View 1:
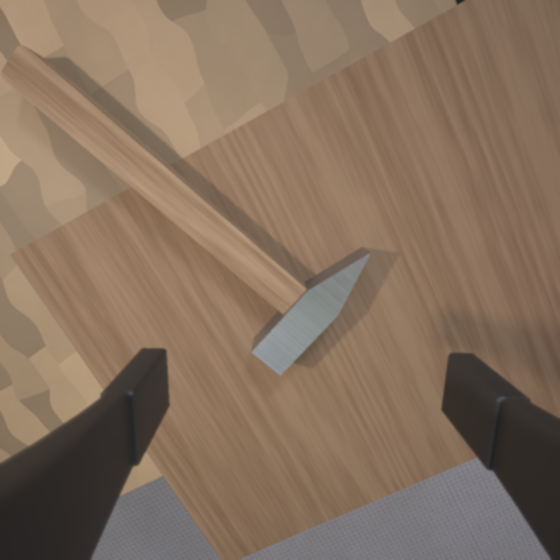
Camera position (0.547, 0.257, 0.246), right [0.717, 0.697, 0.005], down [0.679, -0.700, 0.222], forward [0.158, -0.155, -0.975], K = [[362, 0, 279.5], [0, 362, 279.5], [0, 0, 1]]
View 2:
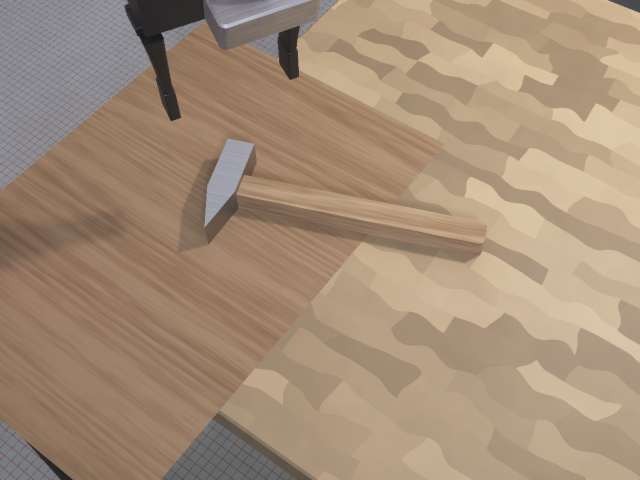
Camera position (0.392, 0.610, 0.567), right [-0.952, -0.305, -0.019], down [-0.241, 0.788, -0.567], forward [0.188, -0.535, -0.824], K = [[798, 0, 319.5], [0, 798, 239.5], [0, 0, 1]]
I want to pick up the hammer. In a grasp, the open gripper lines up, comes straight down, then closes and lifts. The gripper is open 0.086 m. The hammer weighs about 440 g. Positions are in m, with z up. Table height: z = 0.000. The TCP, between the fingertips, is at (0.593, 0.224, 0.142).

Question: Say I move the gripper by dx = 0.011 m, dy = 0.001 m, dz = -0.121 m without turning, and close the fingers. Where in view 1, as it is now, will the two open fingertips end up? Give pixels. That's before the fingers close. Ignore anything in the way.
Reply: (238, 296) and (372, 298)

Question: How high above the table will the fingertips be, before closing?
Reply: 0.021 m

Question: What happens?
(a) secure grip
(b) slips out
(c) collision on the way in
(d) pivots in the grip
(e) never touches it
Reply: a

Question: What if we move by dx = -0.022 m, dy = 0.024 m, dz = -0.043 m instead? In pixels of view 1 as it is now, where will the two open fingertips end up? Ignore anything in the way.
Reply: (196, 255) and (407, 258)

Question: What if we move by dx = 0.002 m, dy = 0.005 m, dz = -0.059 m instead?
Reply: (217, 312) and (400, 315)

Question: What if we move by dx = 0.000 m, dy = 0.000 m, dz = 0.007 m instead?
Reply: (162, 389) and (454, 393)

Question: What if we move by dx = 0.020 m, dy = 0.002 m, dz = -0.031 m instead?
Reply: (232, 370) and (445, 374)

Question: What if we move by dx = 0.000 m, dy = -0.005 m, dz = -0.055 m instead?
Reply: (196, 327) and (383, 330)

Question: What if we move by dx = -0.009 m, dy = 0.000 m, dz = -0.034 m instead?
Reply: (176, 322) and (391, 325)

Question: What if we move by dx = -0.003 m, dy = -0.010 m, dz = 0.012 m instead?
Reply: (124, 415) and (427, 419)
